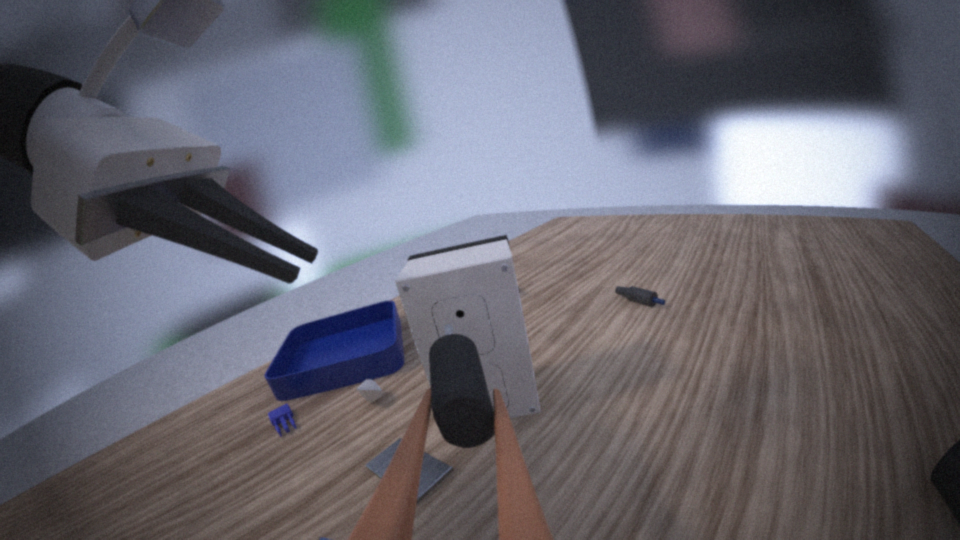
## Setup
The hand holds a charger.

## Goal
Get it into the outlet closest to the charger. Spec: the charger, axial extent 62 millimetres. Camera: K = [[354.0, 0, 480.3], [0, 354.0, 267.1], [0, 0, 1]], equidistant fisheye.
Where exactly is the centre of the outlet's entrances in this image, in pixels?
(463, 328)
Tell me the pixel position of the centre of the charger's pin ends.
(452, 341)
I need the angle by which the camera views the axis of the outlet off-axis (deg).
27°
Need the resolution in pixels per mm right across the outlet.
1.7
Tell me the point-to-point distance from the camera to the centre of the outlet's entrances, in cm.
21.0 cm
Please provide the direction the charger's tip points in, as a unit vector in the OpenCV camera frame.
[-0.15, -0.37, 0.92]
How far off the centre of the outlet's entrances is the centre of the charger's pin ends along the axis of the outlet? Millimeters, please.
18 mm
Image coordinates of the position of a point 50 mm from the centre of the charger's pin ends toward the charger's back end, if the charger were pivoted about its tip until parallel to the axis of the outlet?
(444, 397)
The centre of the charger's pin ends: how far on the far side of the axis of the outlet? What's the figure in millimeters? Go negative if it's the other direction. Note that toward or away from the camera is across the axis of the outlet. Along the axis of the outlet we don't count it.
0
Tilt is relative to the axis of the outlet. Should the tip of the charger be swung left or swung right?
It should be swung right.
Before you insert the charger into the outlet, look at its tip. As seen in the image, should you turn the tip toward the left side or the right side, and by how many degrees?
The right side, 9 degrees
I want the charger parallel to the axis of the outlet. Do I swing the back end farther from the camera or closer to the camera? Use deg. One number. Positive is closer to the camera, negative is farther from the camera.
4
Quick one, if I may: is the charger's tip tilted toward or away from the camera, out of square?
Toward
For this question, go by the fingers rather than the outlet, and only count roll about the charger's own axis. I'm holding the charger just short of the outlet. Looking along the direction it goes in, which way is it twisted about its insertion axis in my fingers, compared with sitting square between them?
Counterclockwise
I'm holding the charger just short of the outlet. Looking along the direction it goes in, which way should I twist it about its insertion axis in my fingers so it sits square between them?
Clockwise
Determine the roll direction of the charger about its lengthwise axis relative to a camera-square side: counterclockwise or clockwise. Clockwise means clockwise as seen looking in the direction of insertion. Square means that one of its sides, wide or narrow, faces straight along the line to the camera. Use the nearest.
Counterclockwise
